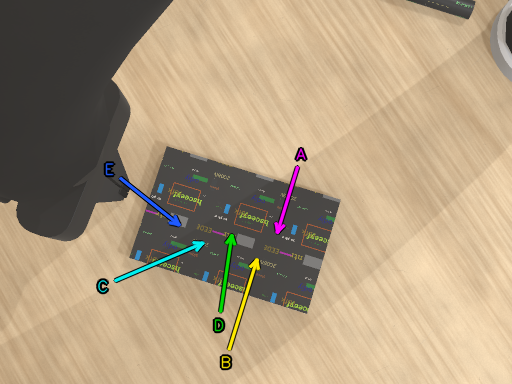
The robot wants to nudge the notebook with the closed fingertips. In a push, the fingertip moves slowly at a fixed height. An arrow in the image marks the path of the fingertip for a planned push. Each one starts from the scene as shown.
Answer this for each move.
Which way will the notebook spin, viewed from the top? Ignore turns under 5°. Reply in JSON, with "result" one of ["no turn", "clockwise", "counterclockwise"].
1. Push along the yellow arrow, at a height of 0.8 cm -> {"result": "counterclockwise"}
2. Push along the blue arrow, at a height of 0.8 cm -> {"result": "counterclockwise"}
